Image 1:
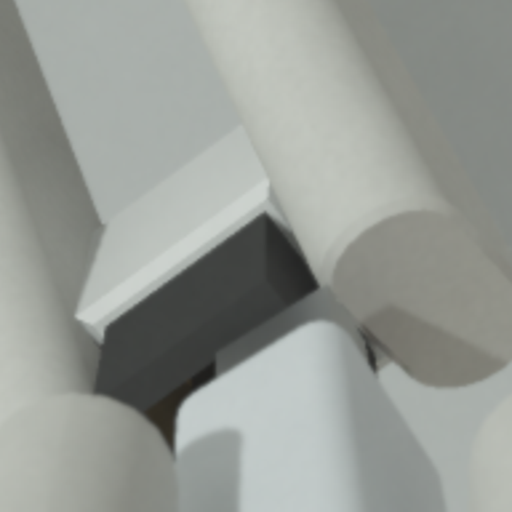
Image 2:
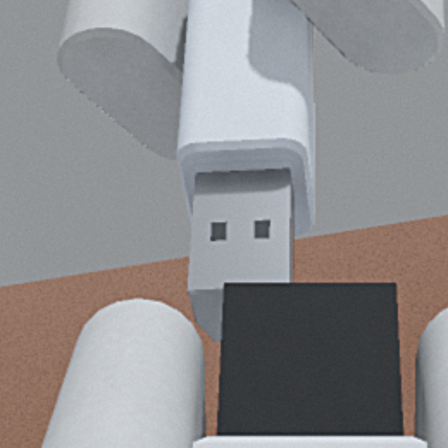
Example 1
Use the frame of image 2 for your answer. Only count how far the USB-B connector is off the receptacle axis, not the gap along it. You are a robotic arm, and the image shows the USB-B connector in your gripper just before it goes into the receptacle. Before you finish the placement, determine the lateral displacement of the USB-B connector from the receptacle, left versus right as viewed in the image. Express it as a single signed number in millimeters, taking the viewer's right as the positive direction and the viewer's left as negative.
-5.4 mm

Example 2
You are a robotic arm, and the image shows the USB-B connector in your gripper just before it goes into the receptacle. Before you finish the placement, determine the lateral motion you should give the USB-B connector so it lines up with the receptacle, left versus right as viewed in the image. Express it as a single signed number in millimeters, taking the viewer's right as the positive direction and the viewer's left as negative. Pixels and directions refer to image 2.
+5.4 mm
